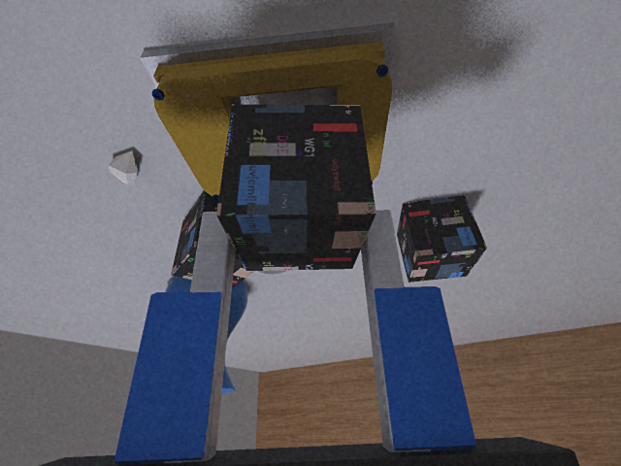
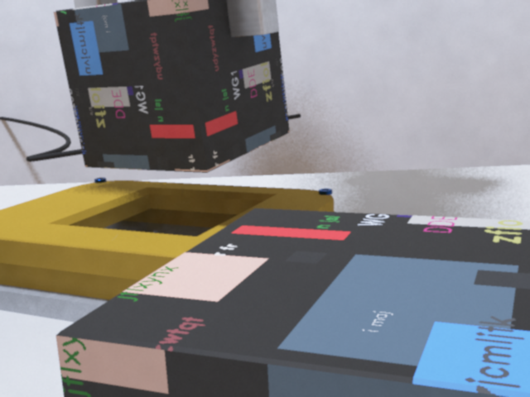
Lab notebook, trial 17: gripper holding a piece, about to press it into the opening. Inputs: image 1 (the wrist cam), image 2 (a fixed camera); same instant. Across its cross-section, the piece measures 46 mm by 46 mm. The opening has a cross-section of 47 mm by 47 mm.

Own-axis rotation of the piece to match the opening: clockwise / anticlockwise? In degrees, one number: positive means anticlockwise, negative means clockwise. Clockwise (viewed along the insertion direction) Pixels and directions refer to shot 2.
+6
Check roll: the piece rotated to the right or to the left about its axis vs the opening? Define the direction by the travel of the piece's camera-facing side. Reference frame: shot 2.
Left
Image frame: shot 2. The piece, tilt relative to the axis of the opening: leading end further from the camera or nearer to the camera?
Further
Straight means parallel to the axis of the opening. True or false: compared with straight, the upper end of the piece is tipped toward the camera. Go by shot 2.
True
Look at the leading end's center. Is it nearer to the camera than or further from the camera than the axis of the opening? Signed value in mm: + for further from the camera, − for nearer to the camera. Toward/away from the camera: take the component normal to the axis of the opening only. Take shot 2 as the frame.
+5
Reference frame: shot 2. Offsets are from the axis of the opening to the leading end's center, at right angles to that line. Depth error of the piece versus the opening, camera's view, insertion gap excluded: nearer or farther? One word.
farther
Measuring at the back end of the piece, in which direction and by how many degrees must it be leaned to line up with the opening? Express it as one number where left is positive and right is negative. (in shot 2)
-4°
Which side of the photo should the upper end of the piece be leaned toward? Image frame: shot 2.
The right.
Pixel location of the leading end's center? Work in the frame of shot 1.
x=297, y=149
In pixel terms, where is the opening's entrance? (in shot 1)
x=290, y=140
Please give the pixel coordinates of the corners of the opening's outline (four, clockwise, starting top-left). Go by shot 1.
x=226, y=101, x=338, y=89, x=338, y=170, x=254, y=178
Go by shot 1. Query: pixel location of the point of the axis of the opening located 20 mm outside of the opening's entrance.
x=290, y=170
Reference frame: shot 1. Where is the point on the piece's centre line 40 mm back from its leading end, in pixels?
x=298, y=232
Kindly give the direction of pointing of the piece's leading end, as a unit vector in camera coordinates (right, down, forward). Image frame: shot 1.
[-0.03, -0.89, 0.45]
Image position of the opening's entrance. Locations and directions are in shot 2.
x=168, y=208
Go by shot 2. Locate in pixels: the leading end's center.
x=190, y=149
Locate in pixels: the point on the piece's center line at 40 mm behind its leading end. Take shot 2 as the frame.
x=170, y=18
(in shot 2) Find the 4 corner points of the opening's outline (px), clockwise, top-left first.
x=57, y=222, x=148, y=188, x=268, y=195, x=194, y=234
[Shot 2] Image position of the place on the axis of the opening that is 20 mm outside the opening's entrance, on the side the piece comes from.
x=162, y=144
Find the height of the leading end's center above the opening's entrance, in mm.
17 mm
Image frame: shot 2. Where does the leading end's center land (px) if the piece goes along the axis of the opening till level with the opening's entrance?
x=194, y=202
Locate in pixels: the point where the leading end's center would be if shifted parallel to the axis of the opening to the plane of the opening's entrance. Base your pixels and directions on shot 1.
x=296, y=124
